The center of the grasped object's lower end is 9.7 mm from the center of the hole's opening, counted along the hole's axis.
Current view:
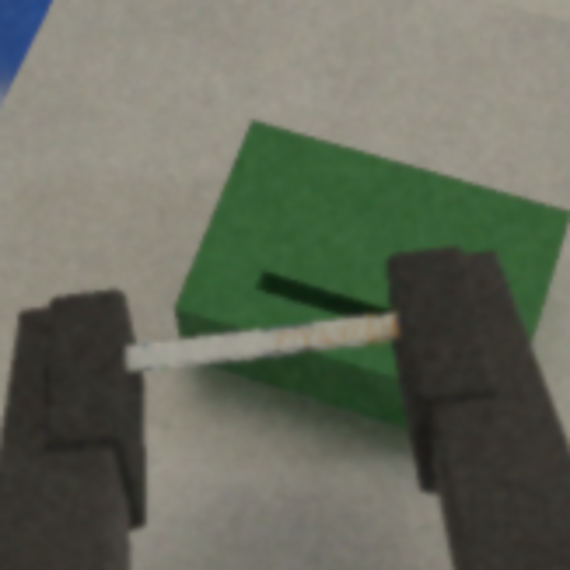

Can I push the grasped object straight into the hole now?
No. Swing the grasped object's back end 23° farther from the camera, pivoting on its lower end. Turn it 26° clockwise, as seen from its back end. Move the grasped object 10.0 mm right and 8.6 mm farther from the camera. Then push it straight in.
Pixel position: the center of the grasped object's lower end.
[269, 345]
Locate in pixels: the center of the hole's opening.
[359, 310]
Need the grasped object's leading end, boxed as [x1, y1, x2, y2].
[156, 322, 381, 369]
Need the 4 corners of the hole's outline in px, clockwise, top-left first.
[261, 270], [465, 332], [459, 352], [254, 289]
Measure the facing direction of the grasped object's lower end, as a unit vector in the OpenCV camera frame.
[0.04, 0.05, 1.00]
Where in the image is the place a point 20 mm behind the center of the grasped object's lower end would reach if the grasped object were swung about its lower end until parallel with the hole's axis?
[263, 262]
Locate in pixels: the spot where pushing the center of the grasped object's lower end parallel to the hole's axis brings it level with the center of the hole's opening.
[271, 380]
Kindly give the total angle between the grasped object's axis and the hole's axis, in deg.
23
